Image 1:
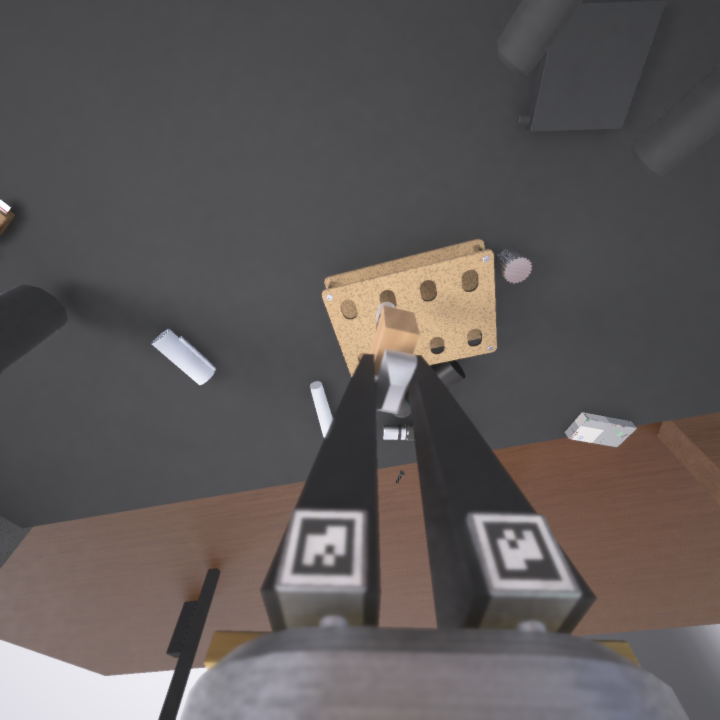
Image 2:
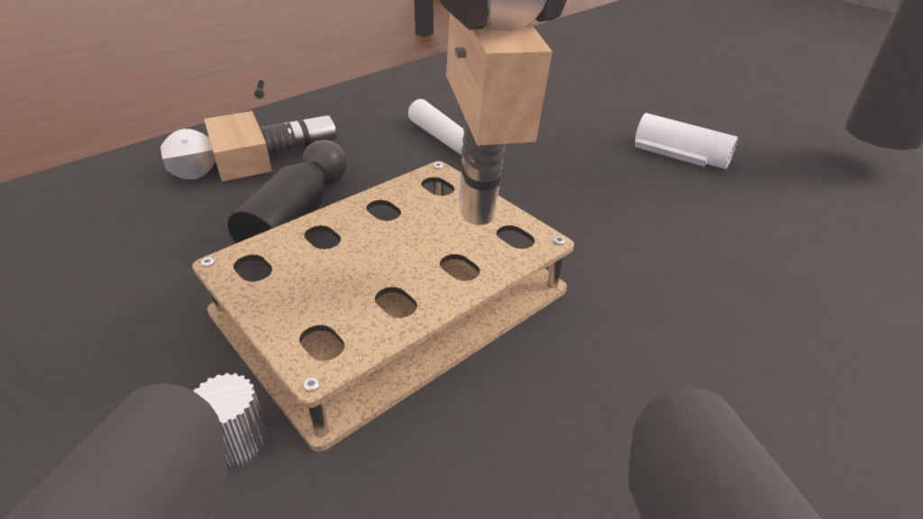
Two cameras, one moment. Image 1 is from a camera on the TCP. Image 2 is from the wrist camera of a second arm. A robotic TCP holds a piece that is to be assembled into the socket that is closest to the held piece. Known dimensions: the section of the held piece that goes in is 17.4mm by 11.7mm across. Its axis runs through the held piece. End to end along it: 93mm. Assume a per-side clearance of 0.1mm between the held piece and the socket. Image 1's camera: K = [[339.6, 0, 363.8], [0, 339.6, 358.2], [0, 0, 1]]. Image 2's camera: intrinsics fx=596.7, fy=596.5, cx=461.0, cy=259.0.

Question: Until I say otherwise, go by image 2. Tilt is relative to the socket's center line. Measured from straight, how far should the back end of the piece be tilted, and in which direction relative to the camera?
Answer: 4°, away from the camera

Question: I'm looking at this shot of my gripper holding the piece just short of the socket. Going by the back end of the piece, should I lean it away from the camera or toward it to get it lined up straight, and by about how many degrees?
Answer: Away from the camera, 4°

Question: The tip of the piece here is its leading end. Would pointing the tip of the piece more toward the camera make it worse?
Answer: No

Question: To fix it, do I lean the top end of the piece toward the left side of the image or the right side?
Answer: Left side

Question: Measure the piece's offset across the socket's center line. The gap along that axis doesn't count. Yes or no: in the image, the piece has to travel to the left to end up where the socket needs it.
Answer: Yes

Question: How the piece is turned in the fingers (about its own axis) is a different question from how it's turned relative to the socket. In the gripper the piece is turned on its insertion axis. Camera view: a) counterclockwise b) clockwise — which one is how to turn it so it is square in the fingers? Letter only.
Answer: a

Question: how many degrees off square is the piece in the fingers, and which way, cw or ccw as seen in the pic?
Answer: 13° cw

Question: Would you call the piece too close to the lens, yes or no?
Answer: Yes

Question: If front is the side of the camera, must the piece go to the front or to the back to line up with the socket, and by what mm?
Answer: To the back, 2 mm.

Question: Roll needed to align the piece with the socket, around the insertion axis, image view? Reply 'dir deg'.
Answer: ccw 28

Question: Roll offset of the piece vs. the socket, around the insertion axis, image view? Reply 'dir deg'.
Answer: cw 28

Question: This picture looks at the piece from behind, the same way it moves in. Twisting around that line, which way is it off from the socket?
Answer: Clockwise.
